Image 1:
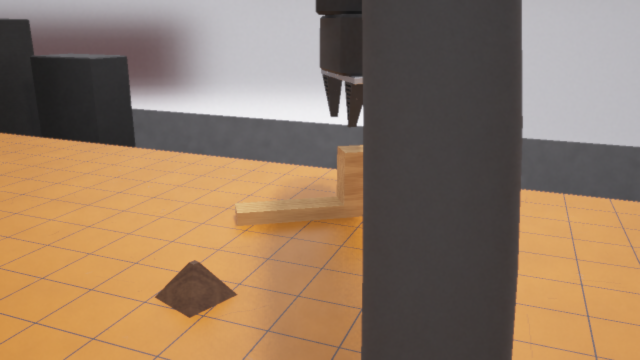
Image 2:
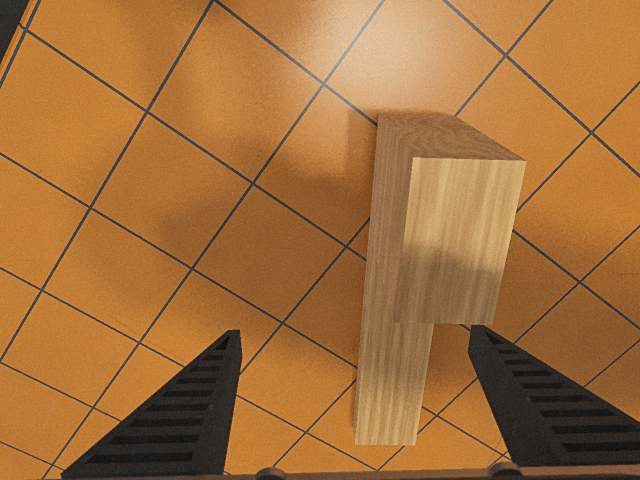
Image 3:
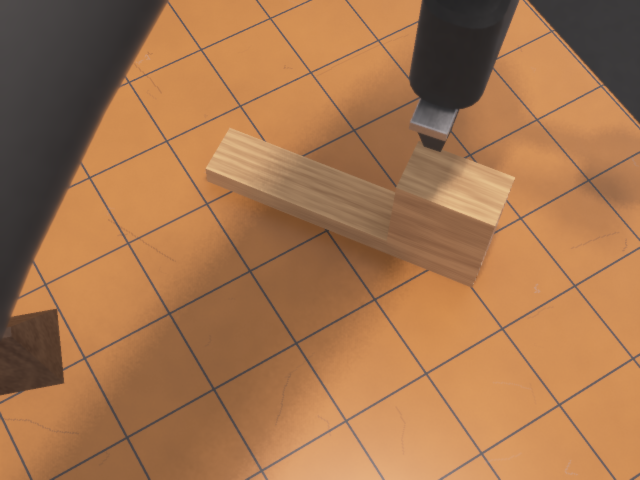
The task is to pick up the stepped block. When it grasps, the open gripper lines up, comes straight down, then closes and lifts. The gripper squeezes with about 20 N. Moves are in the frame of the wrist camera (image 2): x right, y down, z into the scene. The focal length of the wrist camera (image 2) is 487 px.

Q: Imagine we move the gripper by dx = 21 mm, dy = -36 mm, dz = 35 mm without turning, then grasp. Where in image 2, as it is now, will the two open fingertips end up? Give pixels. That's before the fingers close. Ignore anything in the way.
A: [324, 208] and [501, 205]

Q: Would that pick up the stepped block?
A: Yes
